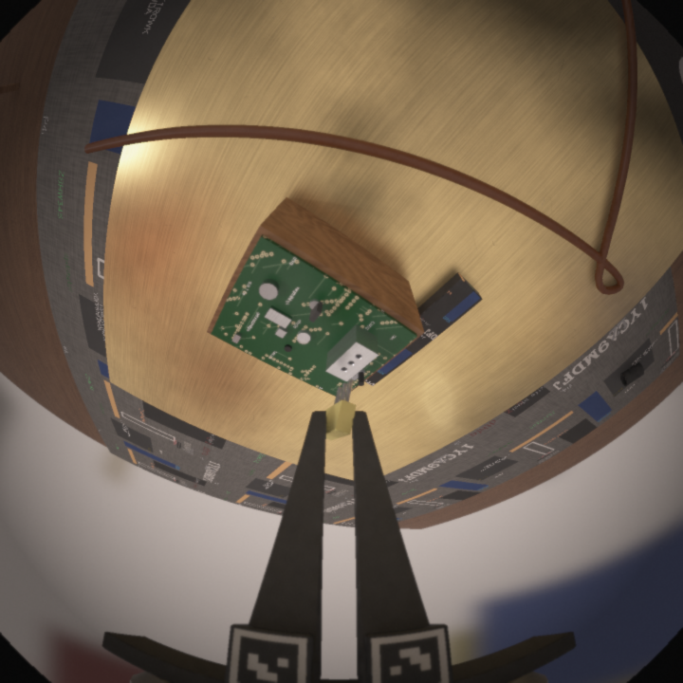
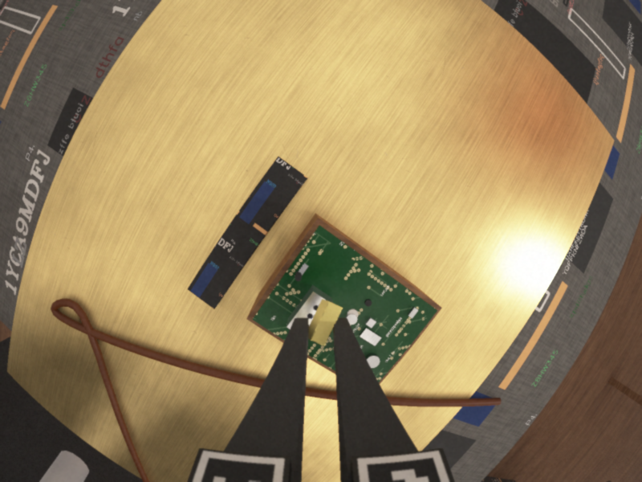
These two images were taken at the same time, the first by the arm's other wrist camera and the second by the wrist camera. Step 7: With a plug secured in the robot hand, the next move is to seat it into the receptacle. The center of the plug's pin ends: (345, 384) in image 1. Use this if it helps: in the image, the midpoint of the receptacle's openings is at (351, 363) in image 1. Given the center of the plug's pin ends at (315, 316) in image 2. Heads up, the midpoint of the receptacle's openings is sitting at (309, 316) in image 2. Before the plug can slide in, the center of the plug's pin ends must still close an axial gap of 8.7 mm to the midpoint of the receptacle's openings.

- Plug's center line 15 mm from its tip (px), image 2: (322, 321)
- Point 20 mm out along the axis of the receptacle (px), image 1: (350, 401)
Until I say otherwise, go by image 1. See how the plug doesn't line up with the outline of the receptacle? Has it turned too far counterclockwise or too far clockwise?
counterclockwise
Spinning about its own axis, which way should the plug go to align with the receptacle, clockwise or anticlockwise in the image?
It should go clockwise.
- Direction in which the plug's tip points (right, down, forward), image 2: [-0.21, 0.09, 0.97]
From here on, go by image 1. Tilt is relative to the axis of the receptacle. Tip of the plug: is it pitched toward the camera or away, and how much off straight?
Toward, 13°
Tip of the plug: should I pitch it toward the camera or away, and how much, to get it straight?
Away, 13°
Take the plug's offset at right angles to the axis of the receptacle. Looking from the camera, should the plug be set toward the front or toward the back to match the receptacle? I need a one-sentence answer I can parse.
It should be set toward the front.
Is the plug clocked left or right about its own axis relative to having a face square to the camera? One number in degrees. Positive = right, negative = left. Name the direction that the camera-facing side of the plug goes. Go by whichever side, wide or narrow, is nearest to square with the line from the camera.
+22
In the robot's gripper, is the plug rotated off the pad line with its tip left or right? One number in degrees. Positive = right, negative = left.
+12
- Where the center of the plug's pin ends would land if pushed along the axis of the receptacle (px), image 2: (314, 309)
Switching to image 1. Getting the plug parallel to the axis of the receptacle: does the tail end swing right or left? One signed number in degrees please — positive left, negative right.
-10
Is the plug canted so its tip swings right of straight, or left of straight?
Right
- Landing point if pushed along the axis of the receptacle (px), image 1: (345, 368)
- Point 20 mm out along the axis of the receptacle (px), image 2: (310, 333)
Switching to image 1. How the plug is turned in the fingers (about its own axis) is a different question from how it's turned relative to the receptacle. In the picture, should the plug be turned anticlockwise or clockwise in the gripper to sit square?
anticlockwise
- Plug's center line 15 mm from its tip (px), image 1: (337, 417)
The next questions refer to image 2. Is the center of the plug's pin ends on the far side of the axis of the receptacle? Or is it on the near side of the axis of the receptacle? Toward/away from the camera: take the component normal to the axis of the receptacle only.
Near side
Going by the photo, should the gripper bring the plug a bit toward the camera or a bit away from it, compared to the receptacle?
A bit away from the camera, 3.3 mm.
